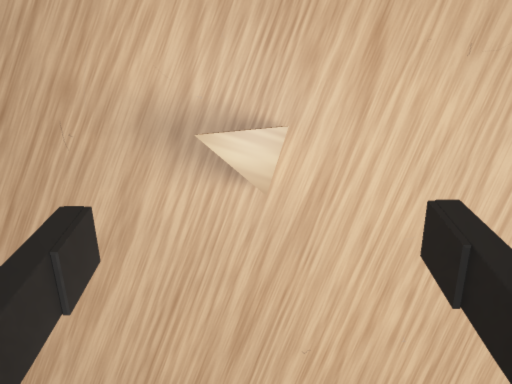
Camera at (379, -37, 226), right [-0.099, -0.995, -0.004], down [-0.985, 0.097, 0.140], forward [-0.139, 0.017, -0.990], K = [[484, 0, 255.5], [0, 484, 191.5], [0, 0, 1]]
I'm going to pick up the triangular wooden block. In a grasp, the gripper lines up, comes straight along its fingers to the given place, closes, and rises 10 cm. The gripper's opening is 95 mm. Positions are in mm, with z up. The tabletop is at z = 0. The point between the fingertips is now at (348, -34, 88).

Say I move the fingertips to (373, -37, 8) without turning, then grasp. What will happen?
It's held firmly, and lifts cleanly.

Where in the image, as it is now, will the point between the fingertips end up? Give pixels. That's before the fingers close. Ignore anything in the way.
(260, 138)

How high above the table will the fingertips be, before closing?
8 mm
